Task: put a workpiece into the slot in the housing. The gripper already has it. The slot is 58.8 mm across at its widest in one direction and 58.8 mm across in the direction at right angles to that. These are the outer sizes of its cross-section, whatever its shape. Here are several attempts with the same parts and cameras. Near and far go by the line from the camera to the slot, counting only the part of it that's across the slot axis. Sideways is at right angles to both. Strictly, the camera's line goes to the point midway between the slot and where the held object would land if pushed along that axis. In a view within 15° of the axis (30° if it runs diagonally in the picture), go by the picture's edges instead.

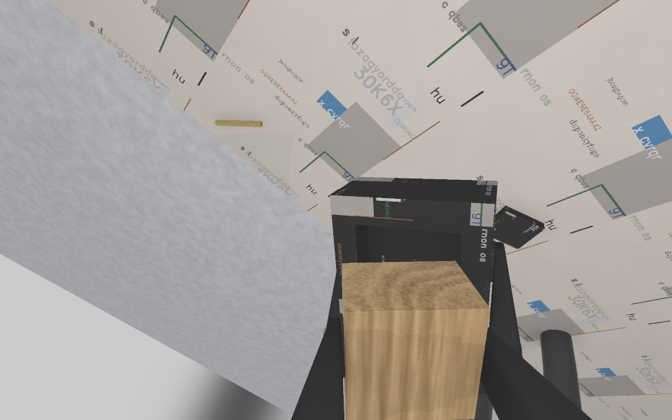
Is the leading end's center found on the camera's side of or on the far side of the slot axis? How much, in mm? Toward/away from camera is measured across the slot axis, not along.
2.5 mm to the camera's side
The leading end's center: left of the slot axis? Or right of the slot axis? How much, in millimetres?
3.4 mm right
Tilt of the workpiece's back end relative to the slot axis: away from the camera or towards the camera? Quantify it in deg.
10 deg towards
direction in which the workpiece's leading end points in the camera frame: [-0.01, -0.32, 0.95]

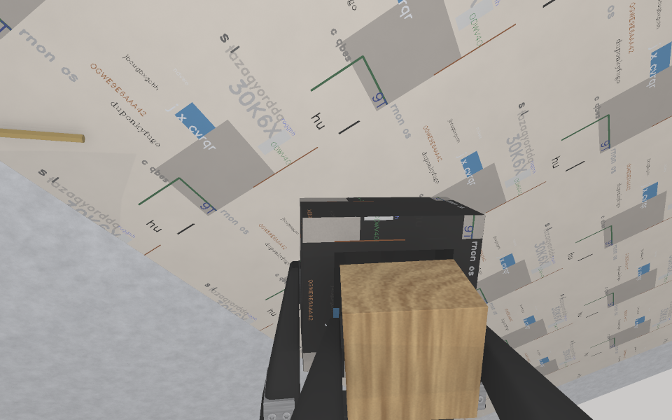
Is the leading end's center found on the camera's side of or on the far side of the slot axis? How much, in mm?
0.4 mm to the camera's side
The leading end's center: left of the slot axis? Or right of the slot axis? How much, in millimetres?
0.9 mm right
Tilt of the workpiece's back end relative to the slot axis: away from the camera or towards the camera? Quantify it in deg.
1 deg away
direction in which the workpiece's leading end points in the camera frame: [-0.01, -0.32, 0.95]

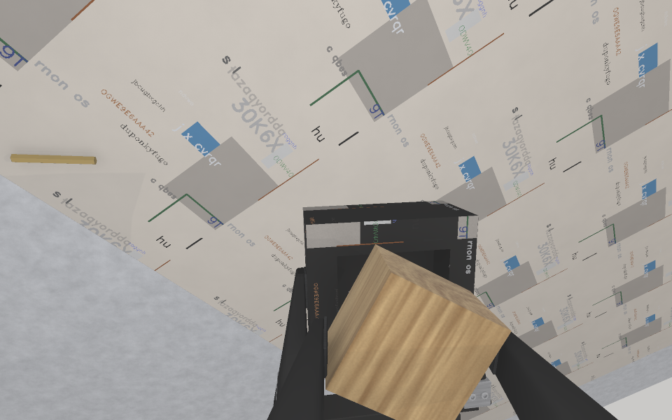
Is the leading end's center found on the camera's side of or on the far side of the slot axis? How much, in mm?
3.6 mm to the camera's side
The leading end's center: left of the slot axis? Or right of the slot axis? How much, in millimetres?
0.8 mm left
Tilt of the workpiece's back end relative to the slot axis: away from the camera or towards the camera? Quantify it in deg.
4 deg towards
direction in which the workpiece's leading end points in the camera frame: [-0.04, -0.18, 0.98]

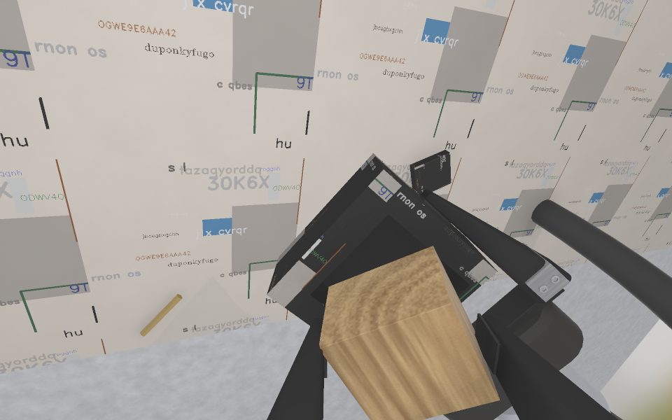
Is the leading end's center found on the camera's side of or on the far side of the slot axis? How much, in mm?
2.3 mm to the far side
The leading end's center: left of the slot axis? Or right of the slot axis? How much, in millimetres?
3.2 mm right
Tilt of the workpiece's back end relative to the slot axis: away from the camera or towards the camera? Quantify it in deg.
5 deg away
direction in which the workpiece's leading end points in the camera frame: [0.09, -0.43, 0.90]

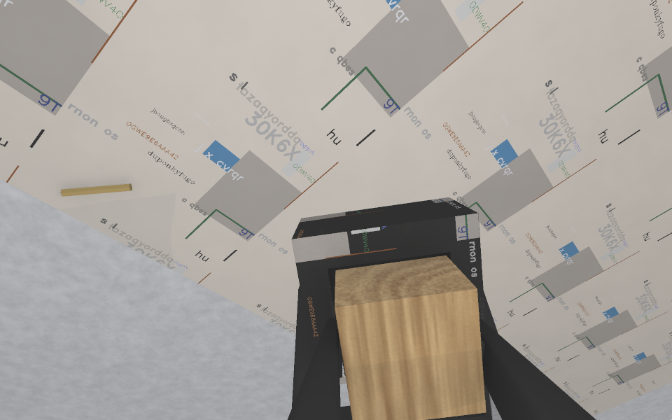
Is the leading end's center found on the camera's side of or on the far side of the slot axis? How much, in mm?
2.9 mm to the camera's side
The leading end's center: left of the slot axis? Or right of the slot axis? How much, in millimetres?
1.1 mm right
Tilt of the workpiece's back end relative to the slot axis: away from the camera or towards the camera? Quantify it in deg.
0 deg
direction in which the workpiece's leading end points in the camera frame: [0.01, -0.20, 0.98]

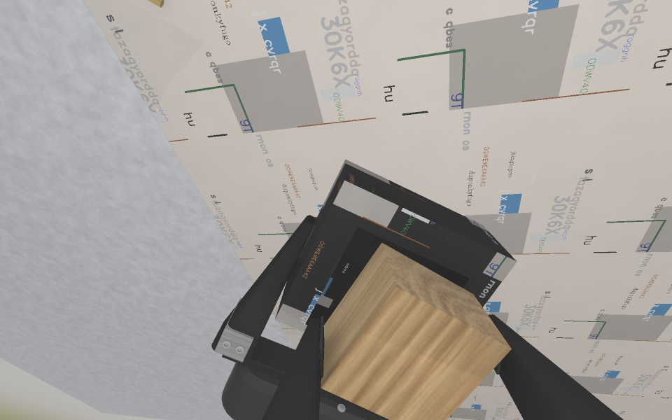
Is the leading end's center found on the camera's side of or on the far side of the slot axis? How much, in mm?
4.3 mm to the far side
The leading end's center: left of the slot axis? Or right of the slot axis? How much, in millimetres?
5.1 mm right
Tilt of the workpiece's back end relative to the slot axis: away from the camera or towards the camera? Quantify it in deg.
1 deg towards
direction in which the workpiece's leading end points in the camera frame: [-0.01, -0.32, 0.95]
